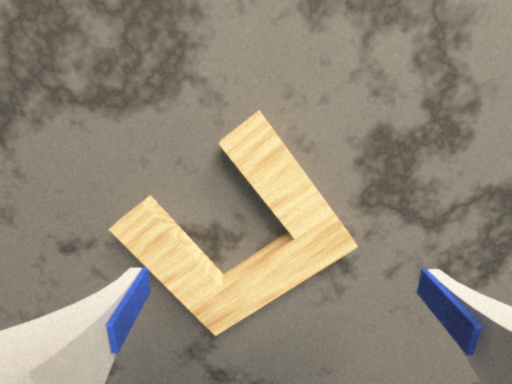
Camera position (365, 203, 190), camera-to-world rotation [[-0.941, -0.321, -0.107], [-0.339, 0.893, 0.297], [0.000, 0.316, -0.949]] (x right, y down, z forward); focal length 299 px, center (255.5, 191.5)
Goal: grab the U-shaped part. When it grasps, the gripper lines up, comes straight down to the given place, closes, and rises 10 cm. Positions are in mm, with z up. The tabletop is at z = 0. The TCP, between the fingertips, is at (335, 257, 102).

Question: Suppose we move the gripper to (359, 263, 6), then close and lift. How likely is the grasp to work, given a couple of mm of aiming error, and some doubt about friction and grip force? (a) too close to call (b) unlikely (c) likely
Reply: b
